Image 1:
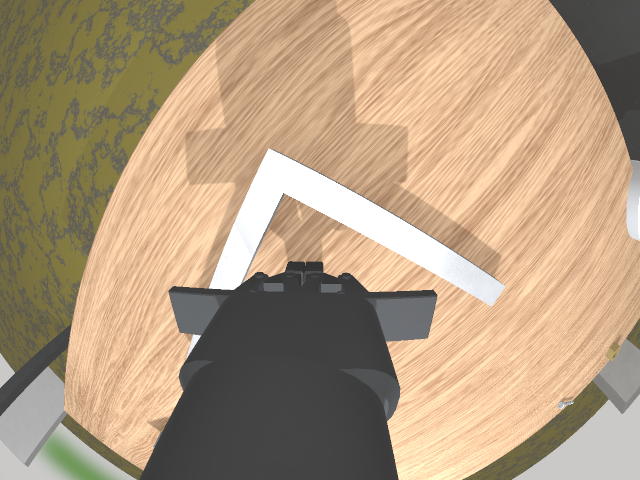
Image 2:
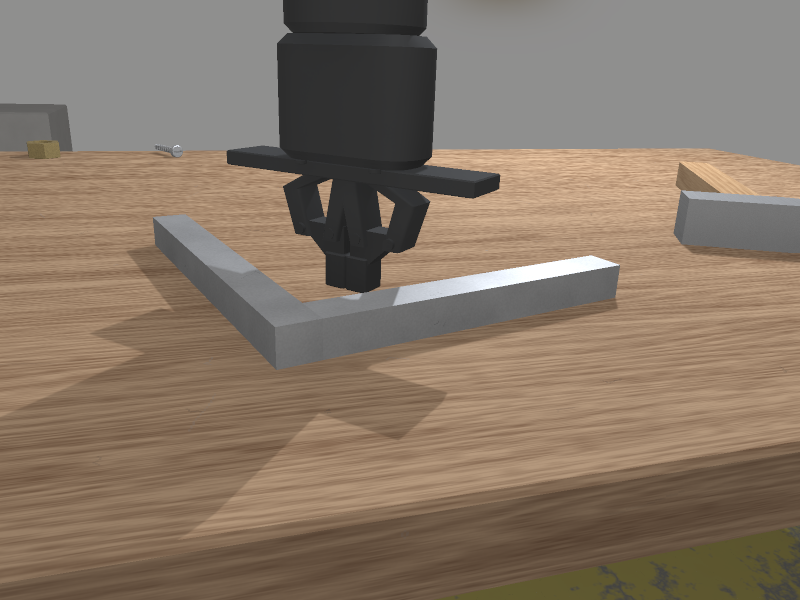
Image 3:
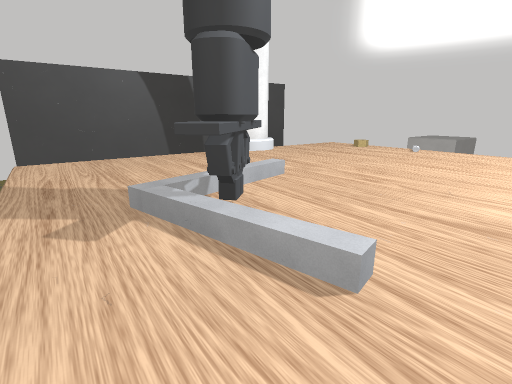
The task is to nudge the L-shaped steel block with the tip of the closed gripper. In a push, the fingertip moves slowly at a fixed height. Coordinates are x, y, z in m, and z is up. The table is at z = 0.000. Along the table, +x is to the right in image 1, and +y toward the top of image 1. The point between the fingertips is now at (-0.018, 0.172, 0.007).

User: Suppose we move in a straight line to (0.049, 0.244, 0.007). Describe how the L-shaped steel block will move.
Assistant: It slides along with almost no turn.

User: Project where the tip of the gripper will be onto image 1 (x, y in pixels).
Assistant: (427, 145)

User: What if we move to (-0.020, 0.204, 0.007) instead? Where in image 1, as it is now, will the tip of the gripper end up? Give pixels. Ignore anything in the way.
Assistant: (299, 216)

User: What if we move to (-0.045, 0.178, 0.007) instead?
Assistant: (258, 261)

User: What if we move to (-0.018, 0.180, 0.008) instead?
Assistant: (305, 259)
